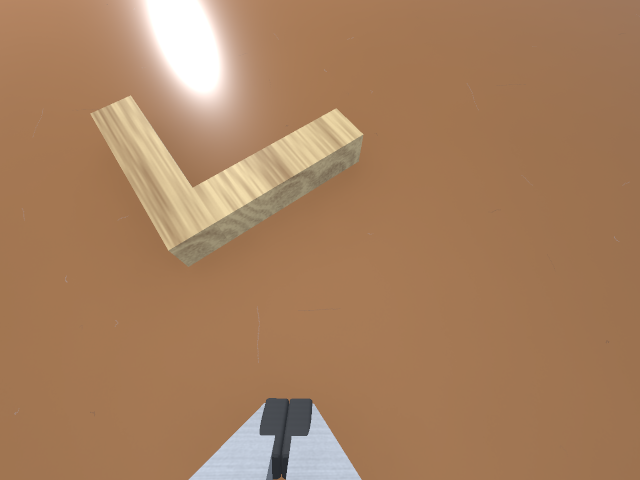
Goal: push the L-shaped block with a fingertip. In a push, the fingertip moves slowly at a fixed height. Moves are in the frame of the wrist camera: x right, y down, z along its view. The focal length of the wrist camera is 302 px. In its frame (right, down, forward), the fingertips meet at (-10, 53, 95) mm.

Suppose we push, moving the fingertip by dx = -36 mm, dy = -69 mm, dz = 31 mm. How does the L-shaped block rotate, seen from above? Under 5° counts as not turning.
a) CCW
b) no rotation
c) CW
c
